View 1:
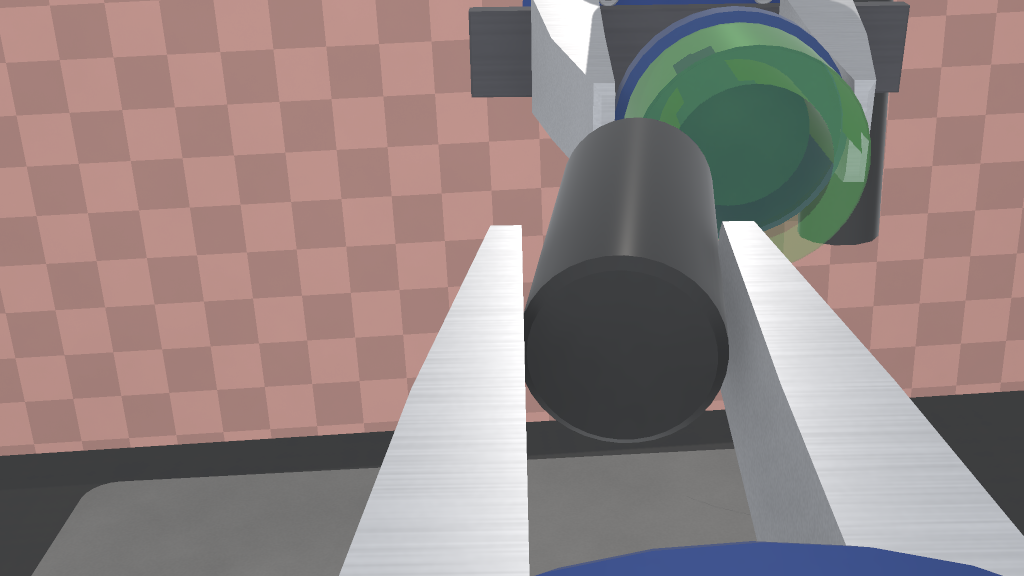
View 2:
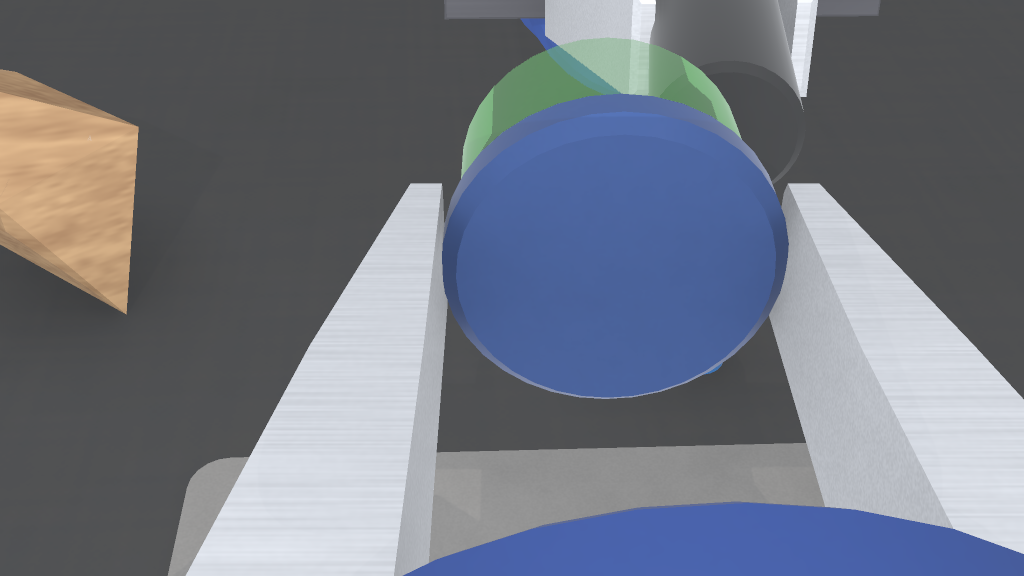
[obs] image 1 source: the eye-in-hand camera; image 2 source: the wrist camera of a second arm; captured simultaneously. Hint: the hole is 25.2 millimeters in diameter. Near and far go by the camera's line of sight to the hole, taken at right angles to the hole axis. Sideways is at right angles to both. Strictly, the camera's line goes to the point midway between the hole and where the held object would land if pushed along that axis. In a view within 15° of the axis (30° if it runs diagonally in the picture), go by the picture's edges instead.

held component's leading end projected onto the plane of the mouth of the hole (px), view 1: (632, 168)
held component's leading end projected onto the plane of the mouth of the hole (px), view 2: (737, 169)

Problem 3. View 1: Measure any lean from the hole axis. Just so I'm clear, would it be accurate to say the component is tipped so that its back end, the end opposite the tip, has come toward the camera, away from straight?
Yes
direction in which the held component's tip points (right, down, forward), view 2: [-0.11, 0.58, -0.81]
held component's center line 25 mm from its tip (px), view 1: (630, 253)
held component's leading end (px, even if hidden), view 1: (636, 188)
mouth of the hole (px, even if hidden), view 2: (600, 167)
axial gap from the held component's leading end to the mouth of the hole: 9.2 mm
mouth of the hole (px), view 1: (750, 165)
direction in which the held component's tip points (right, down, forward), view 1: [0.13, -0.41, 0.90]

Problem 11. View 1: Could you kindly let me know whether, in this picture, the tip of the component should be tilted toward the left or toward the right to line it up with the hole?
The tip should be tilted toward the left.

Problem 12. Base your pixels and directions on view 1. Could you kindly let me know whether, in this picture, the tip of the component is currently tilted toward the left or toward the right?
The tip is tilted toward the right.
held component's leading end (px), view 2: (726, 137)
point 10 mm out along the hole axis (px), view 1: (762, 186)
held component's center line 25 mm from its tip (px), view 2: (718, 62)

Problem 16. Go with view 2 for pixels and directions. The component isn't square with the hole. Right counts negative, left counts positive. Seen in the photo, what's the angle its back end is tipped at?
-6°

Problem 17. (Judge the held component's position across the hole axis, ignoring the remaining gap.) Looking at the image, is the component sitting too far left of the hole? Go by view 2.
No

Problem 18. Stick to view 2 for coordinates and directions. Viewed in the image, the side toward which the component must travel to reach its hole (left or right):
Left
